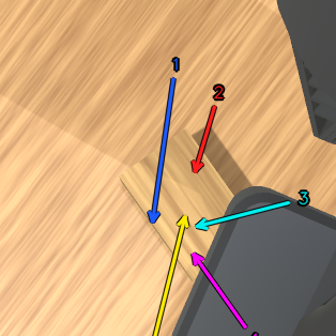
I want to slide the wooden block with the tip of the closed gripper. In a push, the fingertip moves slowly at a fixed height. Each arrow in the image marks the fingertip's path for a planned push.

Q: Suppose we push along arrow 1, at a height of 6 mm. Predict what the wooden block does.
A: It slides, and turns counterclockwise by about 30° (seen from above).
